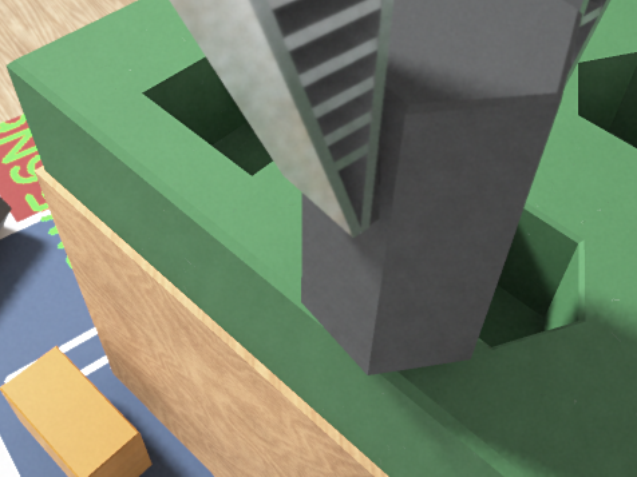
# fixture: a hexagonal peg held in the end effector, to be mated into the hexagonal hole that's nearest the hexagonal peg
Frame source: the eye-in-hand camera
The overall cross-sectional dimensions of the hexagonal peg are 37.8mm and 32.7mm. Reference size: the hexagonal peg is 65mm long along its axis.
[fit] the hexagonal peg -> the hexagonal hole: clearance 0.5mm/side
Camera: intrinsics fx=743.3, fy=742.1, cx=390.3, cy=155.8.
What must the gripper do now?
Twist the hexagonal peg 8.2° counterclockwise, as seen from its back end. Move the hexagonal peg 17.6 mm right and 16.3 mm to the far side. Then push it straight in.

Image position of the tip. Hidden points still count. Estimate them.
(399, 291)

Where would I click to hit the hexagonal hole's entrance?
(499, 262)

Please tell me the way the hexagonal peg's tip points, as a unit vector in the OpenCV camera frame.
[-0.09, 0.68, 0.73]

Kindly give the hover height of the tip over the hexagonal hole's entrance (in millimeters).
4.1 mm

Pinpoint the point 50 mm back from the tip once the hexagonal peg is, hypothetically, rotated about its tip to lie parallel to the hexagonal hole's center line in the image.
(434, 100)

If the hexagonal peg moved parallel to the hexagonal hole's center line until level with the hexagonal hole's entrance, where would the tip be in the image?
(397, 302)
